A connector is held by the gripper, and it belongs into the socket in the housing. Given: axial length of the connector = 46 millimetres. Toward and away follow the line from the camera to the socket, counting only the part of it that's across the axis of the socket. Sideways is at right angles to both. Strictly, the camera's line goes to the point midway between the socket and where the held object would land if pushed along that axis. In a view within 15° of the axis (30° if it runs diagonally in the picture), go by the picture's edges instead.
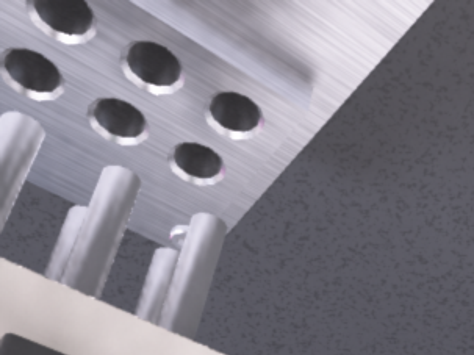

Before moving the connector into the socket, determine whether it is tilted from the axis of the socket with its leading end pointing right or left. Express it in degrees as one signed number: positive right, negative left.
1
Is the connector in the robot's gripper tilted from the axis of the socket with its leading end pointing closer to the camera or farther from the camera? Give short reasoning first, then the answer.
If it were straight, the connector would be seen about 49° from end-on
It's seen about 57° from end-on
Its tail end leans 57 - 49 = 8° farther from the camera, so its leading end points closer to the camera
Final answer: Closer
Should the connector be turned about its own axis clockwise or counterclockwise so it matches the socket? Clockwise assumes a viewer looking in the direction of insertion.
Counterclockwise
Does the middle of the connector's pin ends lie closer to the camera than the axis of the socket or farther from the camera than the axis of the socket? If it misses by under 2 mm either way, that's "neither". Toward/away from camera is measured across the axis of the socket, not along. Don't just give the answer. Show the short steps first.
Leading end at (104, 198), socket at (135, 95)
Gap along the axis ≈ 17.3 mm
Pushed straight in, it lands at (136, 112)
Its miss has a component of 14.8 px farther from the camera
Scale that way ≈ 5.22 px/mm
Offset = 14.8 / 5.22 = 2.8 mm
Final answer: Farther
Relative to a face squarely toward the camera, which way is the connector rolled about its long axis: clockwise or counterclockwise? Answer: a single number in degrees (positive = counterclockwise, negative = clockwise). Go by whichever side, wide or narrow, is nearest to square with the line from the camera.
-10
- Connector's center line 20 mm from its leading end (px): (53, 328)
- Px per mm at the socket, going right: 8.0
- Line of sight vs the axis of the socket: 43 deg
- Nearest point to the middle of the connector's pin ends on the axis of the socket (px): (102, 182)
